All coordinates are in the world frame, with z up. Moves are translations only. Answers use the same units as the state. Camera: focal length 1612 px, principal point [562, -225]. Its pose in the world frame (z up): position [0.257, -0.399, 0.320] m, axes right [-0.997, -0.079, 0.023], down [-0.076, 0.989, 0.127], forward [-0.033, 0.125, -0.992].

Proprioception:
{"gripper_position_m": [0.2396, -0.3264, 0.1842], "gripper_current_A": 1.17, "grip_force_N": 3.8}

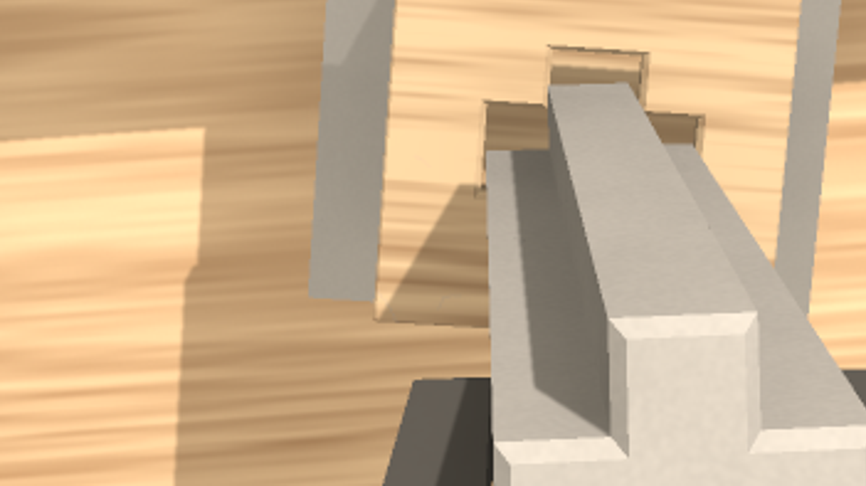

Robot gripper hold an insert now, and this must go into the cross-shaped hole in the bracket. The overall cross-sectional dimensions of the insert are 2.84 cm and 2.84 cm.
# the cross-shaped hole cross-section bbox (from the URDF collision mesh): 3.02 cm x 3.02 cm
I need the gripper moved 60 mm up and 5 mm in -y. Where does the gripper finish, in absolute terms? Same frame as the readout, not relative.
[0.2396, -0.3314, 0.2442]

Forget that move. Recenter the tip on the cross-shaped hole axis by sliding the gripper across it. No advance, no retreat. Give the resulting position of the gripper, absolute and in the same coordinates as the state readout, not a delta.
[0.2395, -0.3280, 0.1842]
